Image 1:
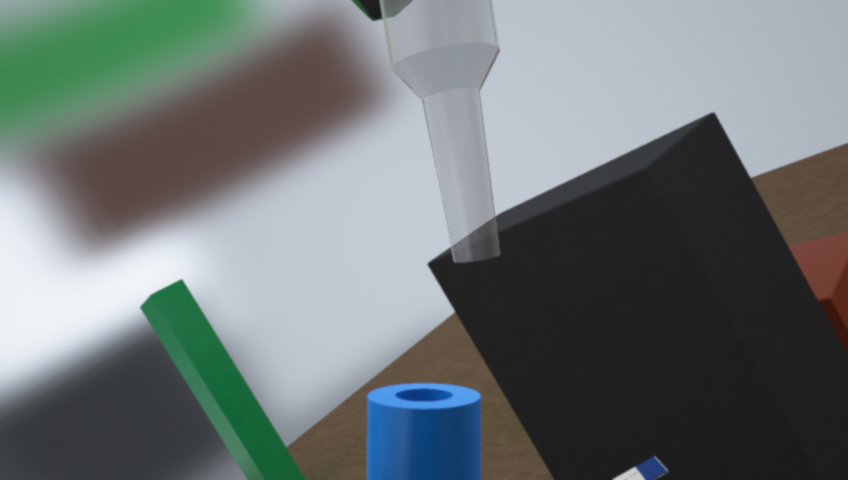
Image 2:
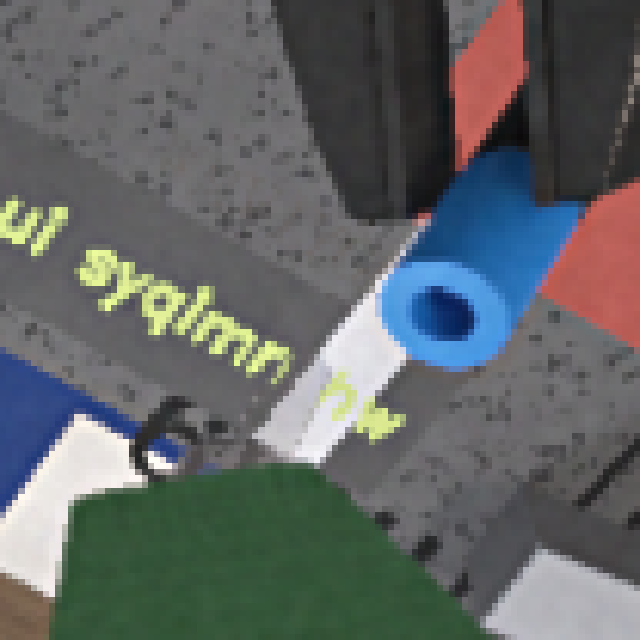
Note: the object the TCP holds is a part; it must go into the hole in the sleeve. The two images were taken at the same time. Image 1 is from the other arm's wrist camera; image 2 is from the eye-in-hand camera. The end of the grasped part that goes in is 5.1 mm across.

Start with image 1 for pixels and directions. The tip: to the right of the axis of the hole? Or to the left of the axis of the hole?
right
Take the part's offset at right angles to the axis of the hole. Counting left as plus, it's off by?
-4.9 mm
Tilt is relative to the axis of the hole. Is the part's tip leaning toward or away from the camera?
It's leaning away from the camera.
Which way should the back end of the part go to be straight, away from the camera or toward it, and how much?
Away from the camera, 6 degrees.
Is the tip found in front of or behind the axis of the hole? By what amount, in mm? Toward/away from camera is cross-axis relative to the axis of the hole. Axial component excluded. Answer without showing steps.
4.4 mm in front
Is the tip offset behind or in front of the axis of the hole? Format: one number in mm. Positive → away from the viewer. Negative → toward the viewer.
-4.4
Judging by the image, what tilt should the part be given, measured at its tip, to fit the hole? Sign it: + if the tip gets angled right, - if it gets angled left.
-9°
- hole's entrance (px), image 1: (424, 394)
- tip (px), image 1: (476, 258)
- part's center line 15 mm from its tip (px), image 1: (449, 89)
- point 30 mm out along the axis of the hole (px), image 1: (424, 86)
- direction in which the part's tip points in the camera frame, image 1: [0.16, 0.99, 0.05]
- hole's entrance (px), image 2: (442, 315)
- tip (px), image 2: (305, 371)
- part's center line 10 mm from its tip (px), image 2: (265, 438)
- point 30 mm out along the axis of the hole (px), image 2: (283, 556)
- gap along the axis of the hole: 13.0 mm
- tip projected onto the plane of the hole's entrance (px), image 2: (372, 273)
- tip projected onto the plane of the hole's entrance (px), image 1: (477, 406)
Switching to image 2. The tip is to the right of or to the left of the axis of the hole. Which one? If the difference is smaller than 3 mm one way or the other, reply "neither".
left
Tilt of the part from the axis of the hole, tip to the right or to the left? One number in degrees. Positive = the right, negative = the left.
-3
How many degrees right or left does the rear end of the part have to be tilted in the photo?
3° left.
